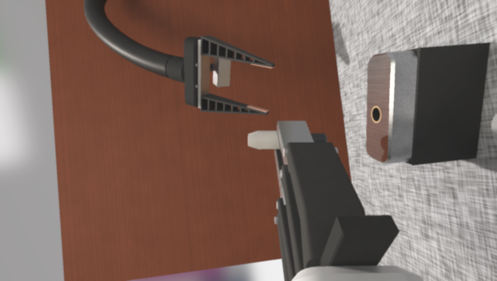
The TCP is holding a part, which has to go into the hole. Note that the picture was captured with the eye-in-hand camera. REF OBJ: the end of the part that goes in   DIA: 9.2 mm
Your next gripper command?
Swing the part's back end 6° down in the image and 3° closer to the camera, pivoting on its tip. Move the part 14.1 mm up in the image and 6.9 mm closer to the camera. Then push it straight in.
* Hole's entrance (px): [376, 114]
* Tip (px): [325, 139]
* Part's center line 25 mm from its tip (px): [290, 139]
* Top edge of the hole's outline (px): [375, 107]
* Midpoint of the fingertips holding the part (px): [289, 137]
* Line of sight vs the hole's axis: 59°
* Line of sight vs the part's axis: 72°
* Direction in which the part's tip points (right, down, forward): [1.00, 0.00, 0.03]
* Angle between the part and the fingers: 90°
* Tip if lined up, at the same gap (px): [327, 119]
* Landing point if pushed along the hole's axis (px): [372, 134]
